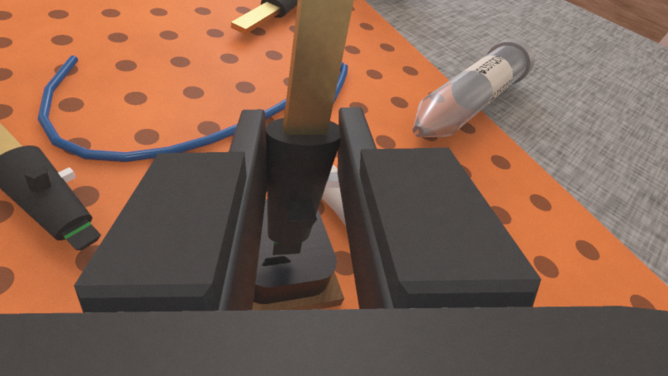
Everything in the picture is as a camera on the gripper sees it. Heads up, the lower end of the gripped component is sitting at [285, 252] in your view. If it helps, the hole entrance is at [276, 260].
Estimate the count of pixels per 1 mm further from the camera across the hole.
2.5

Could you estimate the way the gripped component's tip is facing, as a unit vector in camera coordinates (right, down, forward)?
[-0.11, 0.77, 0.63]

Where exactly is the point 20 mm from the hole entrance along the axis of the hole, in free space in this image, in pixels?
[286, 225]

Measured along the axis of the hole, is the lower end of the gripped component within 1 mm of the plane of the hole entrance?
no

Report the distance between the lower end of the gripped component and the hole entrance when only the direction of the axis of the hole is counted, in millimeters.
4.8 mm

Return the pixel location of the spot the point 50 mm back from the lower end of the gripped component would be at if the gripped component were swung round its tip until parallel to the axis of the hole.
[319, 143]

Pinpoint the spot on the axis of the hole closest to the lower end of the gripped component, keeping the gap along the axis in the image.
[278, 252]

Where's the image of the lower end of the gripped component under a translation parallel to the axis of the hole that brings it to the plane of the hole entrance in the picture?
[283, 259]

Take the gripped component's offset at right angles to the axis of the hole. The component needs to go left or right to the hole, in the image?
Left

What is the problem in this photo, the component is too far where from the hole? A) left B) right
B

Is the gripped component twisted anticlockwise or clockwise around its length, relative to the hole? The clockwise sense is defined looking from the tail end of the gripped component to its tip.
clockwise

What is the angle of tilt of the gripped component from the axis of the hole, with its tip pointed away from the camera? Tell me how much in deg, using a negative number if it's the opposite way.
-4

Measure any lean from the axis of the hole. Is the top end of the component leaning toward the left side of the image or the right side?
Left side

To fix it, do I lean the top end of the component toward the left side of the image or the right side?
Right side

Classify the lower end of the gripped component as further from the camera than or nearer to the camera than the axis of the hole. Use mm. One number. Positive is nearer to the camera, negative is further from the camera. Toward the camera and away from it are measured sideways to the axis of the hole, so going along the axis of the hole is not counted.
-1.2

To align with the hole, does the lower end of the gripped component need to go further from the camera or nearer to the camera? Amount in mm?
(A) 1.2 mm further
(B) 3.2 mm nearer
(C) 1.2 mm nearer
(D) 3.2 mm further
C
